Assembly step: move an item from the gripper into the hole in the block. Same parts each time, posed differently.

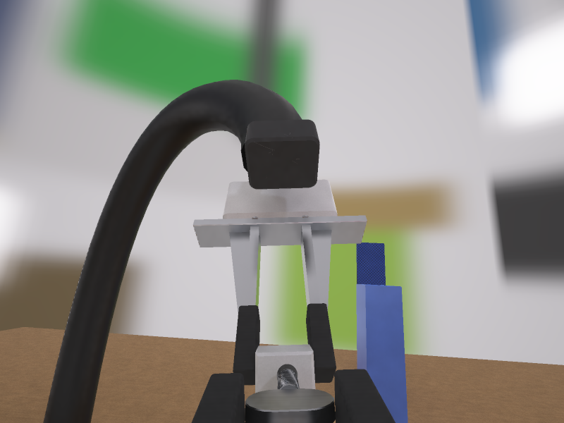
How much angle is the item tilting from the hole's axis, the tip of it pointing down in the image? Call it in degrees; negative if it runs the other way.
0
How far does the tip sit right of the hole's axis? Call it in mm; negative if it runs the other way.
0
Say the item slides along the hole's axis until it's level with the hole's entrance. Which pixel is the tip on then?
[287, 375]

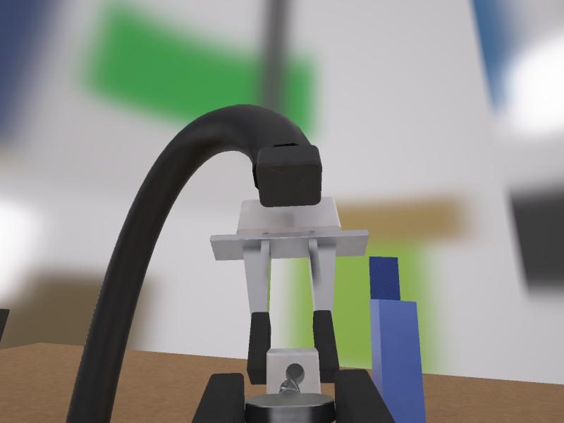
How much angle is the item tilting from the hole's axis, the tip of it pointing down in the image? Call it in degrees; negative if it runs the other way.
4
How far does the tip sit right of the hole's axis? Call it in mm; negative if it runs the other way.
-2
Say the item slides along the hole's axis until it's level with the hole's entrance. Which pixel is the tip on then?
[290, 378]
